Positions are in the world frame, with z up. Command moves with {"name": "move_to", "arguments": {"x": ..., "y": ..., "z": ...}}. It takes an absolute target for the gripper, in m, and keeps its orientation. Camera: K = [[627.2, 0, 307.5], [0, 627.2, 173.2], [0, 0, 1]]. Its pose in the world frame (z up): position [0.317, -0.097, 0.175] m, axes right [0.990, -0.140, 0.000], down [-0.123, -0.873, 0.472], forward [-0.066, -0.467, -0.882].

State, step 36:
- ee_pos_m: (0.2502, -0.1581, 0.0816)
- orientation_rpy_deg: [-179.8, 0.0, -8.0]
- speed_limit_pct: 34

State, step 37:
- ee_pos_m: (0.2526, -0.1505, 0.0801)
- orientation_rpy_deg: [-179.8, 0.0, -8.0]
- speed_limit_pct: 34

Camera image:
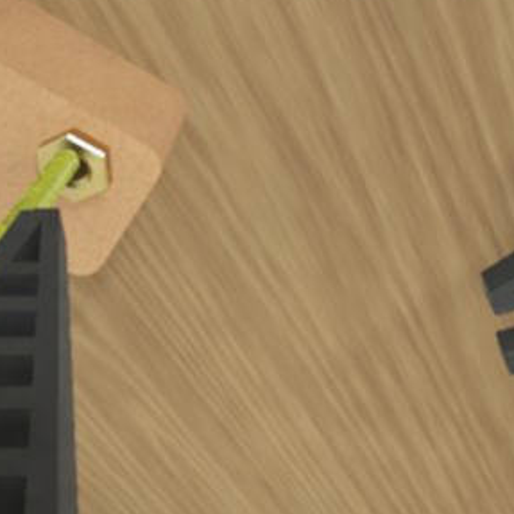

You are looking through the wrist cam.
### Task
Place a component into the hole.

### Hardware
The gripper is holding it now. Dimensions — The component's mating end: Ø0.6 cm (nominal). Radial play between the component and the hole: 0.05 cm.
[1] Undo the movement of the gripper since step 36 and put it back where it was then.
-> {"name": "move_to", "arguments": {"x": 0.2502, "y": -0.1581, "z": 0.0816}}
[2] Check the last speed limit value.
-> 34%
